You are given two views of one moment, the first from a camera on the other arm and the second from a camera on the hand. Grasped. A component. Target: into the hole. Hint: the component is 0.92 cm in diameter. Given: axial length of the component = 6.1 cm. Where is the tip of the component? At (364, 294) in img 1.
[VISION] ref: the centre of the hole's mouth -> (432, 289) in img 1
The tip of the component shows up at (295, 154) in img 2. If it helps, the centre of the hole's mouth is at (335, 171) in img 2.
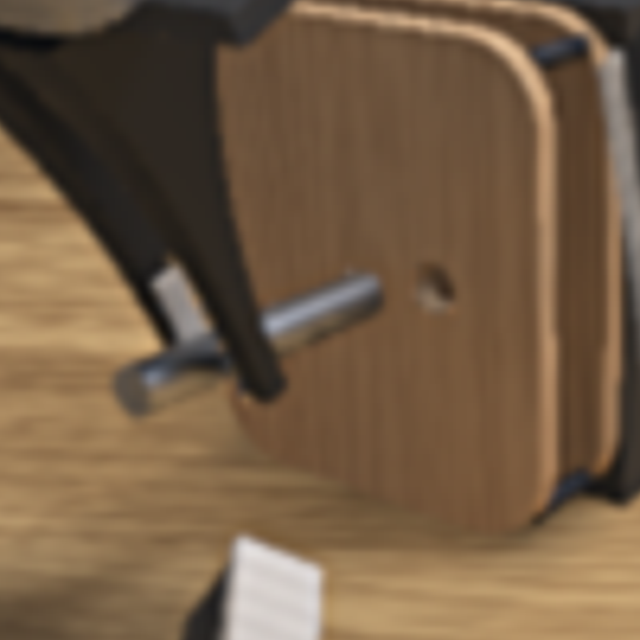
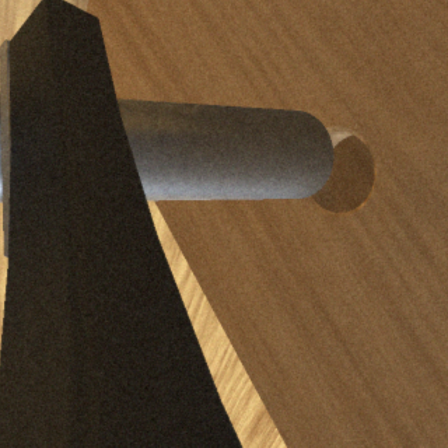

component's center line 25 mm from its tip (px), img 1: (275, 331)
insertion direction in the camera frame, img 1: [0.64, -0.29, 0.71]
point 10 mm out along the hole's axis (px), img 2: (280, 166)
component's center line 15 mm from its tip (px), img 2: (197, 151)
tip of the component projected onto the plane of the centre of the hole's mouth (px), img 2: (376, 162)
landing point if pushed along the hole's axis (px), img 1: (412, 271)
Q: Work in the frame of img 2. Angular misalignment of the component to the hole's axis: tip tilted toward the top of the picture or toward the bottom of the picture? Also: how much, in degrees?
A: 3° up
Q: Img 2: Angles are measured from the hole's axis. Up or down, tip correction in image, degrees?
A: Down 3°
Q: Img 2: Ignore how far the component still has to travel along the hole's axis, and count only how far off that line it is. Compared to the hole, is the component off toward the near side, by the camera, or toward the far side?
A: Toward the near side, 5.2 mm.
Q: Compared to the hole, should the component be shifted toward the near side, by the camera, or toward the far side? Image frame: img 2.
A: Toward the far side, 5.2 mm.
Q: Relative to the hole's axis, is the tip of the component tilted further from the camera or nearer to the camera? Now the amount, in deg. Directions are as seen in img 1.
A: 3° further
